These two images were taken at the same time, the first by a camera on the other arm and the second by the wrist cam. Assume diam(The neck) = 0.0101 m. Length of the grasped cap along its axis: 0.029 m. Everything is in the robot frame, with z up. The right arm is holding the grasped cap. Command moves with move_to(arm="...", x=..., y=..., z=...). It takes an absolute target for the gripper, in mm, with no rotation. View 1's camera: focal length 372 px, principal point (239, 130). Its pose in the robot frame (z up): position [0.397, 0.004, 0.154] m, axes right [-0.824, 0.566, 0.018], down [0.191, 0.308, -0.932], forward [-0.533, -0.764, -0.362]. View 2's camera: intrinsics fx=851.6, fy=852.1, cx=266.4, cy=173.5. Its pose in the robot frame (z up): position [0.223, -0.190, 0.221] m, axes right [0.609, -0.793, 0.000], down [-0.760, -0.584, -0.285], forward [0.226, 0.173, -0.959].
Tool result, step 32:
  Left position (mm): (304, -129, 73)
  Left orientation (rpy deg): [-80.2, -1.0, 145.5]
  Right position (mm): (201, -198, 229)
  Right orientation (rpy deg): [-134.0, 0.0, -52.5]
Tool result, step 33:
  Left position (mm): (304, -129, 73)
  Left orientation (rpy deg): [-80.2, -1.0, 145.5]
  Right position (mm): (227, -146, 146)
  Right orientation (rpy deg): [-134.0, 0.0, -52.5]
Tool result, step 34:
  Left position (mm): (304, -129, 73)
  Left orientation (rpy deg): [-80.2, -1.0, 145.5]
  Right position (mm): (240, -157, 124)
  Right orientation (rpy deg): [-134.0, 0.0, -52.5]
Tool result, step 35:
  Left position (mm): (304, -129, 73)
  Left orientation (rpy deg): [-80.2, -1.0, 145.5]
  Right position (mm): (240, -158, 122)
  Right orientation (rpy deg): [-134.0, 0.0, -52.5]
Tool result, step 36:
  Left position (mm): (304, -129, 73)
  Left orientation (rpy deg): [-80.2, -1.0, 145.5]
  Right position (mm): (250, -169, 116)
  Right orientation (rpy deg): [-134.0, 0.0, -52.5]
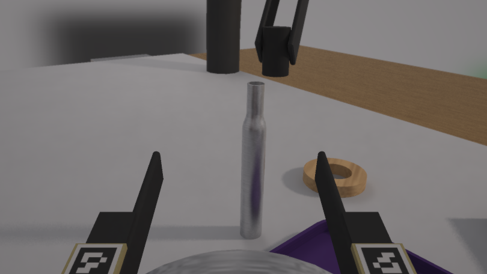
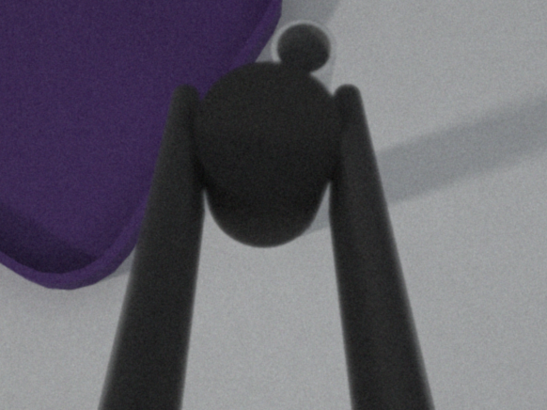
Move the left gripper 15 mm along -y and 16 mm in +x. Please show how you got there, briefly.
Now at (304, -129, 73)
Move by (16, -15, 0)
x: 304 + 16 = 320
y: -129 - 15 = -144
z: 73 + 0 = 73
=> move_to(arm="left", x=320, y=-144, z=73)
